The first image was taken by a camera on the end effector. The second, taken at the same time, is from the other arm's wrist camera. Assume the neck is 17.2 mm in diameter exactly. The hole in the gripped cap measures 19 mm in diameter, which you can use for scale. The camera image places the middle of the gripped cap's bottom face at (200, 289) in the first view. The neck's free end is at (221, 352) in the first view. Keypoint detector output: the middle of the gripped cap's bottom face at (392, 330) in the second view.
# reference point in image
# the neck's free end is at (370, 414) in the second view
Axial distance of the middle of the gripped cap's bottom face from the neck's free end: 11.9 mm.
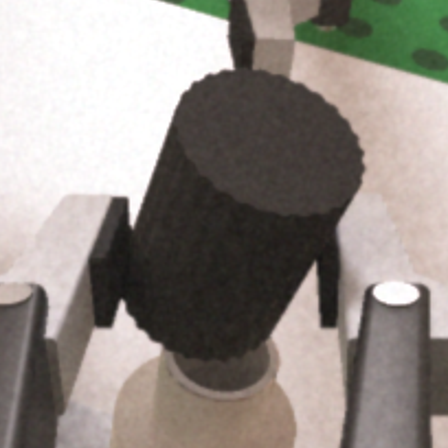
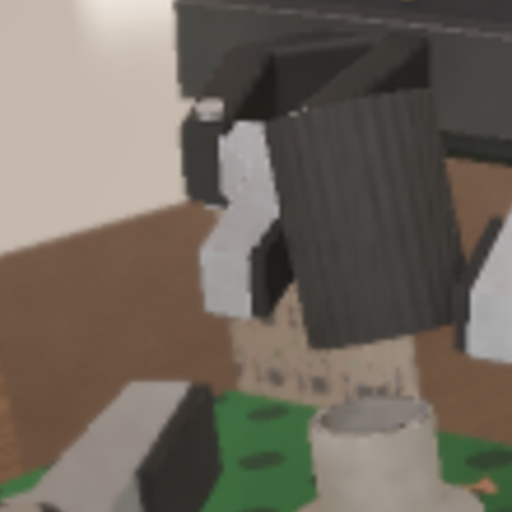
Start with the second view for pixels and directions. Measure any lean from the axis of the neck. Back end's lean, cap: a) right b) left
b
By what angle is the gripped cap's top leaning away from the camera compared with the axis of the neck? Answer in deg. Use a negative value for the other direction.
+9
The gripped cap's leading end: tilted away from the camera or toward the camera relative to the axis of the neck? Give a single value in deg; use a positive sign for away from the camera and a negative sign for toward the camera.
-9
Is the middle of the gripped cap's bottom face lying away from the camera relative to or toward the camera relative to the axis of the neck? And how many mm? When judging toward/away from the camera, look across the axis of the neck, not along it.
Toward, 1.9 mm
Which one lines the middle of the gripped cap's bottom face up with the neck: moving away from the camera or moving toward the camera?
Away
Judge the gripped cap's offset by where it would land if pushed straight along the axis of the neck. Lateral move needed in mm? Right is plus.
-4.2 mm
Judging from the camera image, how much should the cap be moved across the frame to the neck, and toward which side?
4.2 mm toward the left
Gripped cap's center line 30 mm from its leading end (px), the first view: (272, 138)
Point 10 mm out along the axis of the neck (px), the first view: (232, 306)
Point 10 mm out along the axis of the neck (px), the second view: (362, 343)
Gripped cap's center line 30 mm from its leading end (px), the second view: (347, 107)
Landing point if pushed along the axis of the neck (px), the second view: (402, 414)
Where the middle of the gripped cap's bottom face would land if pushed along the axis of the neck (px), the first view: (189, 346)
